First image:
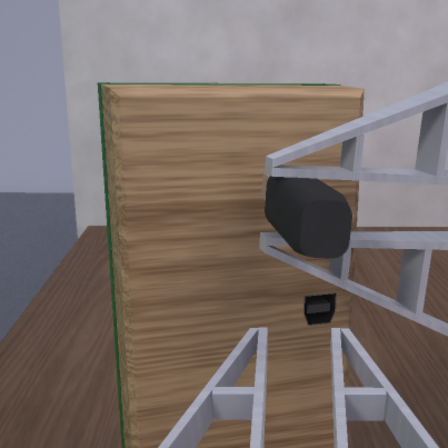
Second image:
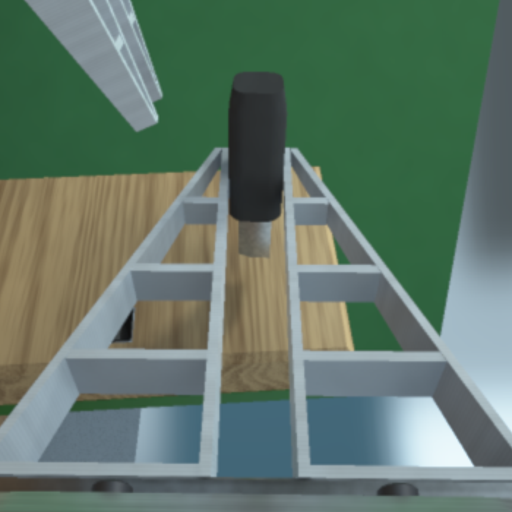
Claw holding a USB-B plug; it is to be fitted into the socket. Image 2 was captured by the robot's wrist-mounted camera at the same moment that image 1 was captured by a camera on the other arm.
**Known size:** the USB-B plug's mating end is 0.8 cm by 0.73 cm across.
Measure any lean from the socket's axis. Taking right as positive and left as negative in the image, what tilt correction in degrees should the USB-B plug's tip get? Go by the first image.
-9°

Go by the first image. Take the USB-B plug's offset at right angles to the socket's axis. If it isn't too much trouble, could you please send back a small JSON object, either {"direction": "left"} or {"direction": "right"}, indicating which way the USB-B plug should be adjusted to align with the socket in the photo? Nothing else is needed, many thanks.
{"direction": "right"}

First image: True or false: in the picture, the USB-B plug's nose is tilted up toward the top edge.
False

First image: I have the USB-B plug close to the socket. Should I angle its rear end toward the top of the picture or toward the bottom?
Bottom

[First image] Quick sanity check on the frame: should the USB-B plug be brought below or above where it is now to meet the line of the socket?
Below

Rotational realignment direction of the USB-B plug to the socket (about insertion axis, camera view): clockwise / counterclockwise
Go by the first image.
counterclockwise
